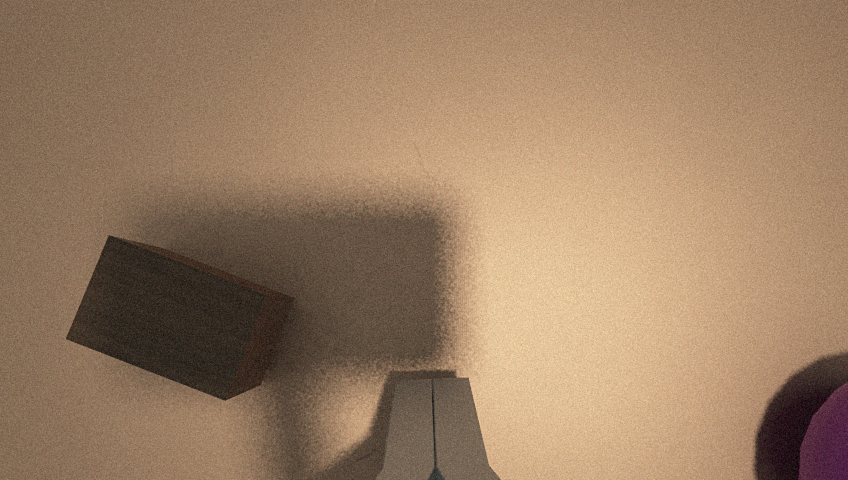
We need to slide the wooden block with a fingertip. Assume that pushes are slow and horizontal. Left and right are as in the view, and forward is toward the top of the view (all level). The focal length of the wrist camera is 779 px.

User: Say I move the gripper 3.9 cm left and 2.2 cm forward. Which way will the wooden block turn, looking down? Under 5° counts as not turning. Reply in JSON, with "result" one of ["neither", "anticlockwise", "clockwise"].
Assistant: {"result": "anticlockwise"}

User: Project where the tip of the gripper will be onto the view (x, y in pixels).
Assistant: [264, 313]
